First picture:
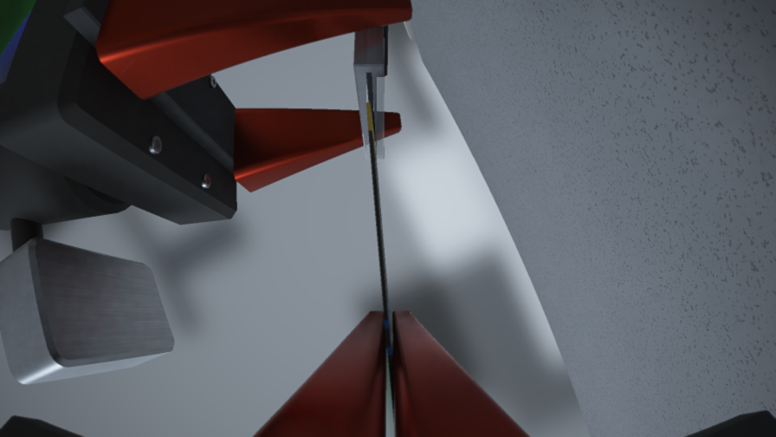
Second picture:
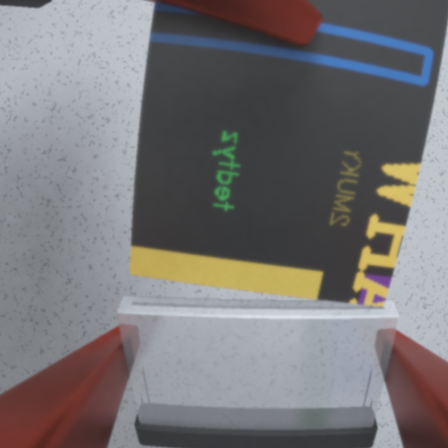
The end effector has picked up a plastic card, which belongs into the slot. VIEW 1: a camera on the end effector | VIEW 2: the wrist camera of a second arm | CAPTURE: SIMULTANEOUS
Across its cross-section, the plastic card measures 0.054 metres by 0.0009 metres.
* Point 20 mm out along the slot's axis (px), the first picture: [372, 190]
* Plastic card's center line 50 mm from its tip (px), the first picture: [387, 314]
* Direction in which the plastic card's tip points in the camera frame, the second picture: [-0.15, 0.93, 0.33]

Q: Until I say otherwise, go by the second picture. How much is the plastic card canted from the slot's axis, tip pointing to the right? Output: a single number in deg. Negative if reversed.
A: -8

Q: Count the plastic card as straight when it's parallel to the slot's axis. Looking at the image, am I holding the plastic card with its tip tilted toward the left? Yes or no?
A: Yes
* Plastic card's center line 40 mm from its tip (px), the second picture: [291, 94]
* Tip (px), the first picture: [372, 135]

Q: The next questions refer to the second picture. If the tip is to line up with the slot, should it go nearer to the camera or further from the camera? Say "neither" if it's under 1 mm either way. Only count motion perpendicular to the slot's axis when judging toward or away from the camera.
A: neither
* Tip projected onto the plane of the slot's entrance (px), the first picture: [372, 124]
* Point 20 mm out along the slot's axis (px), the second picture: [259, 219]
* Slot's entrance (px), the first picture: [372, 123]

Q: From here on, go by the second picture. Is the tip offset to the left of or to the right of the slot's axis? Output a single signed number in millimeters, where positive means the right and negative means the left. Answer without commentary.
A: 0.2

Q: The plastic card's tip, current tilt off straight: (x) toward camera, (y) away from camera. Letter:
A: x

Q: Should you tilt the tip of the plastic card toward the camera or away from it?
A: away
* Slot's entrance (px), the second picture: [257, 307]
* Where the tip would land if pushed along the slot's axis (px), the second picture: [258, 307]
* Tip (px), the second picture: [259, 292]

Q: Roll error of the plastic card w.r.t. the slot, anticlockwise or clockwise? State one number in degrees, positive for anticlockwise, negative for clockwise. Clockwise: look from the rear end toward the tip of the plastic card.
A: 1
